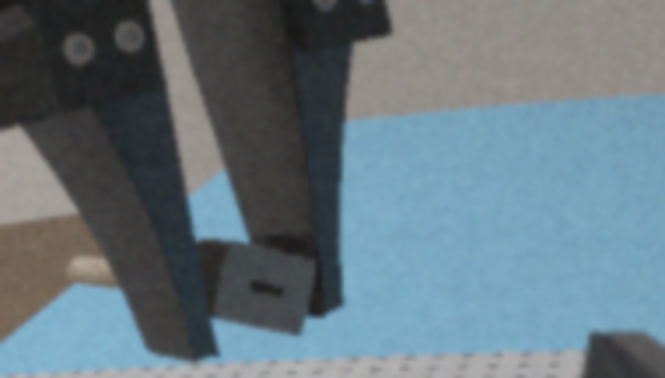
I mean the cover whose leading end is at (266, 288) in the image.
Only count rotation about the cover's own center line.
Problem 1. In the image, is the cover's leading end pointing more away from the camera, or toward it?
Toward

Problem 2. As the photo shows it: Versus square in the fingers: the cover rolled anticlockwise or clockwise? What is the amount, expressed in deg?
29° clockwise

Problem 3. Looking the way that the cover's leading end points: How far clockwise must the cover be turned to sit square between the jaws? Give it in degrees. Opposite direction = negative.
29

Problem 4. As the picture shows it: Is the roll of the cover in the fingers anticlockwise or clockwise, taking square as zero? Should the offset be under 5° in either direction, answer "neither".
Clockwise
